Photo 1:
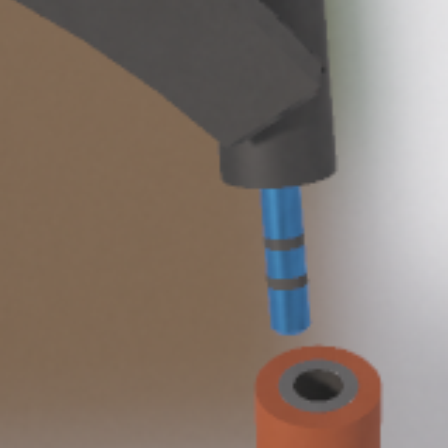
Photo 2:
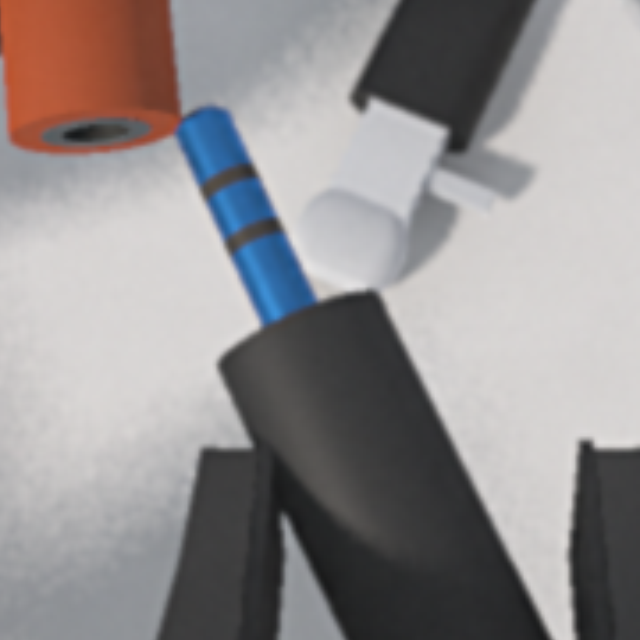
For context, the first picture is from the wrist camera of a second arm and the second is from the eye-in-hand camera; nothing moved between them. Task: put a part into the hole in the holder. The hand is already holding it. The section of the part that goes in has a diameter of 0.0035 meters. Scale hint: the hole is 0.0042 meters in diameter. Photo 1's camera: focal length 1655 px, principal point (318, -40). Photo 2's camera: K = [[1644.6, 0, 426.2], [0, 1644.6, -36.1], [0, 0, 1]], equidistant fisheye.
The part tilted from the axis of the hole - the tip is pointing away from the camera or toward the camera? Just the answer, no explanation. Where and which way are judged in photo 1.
Toward

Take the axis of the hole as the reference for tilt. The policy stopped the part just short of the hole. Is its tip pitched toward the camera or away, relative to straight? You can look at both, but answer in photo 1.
Its tip is pitched toward the camera.

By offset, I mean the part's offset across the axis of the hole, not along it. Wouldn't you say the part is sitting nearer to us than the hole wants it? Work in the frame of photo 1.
No

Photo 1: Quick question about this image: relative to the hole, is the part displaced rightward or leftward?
It's displaced leftward.

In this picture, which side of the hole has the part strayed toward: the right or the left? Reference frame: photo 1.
It has strayed toward the left.
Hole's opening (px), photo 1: (318, 385)
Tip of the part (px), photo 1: (291, 330)
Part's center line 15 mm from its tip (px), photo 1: (278, 162)
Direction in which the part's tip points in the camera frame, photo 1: [0.07, 0.99, 0.12]
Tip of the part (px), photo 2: (198, 116)
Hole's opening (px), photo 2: (95, 132)
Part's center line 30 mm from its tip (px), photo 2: (425, 592)
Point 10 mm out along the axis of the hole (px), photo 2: (112, 297)
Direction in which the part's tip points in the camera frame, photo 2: [-0.44, -0.82, 0.37]
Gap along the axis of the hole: 0.5 mm
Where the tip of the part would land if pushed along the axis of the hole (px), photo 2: (197, 107)
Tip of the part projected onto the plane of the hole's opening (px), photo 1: (291, 335)

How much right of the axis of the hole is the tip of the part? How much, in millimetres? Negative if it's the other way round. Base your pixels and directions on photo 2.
+6.2

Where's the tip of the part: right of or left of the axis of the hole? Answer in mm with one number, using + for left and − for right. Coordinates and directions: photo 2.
-6.2
